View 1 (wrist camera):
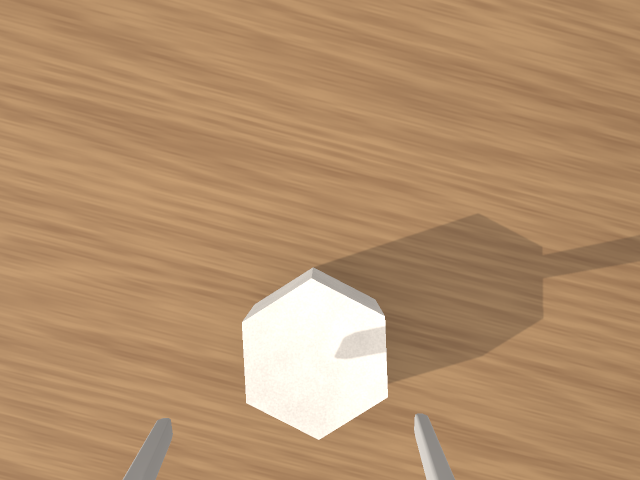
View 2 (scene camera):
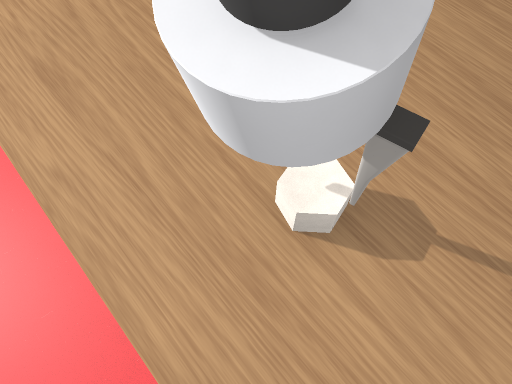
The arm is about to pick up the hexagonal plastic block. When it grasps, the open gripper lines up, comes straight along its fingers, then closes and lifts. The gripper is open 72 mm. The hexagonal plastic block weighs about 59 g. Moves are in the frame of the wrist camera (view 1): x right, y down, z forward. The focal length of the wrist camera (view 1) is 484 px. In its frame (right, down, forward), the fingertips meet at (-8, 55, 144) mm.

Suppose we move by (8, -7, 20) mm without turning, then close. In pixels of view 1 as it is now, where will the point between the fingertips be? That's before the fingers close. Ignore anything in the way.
(320, 380)

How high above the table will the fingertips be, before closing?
35 mm

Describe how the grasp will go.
The fingers miss it, and close on air.

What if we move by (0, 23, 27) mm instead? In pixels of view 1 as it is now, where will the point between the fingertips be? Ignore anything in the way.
(297, 460)
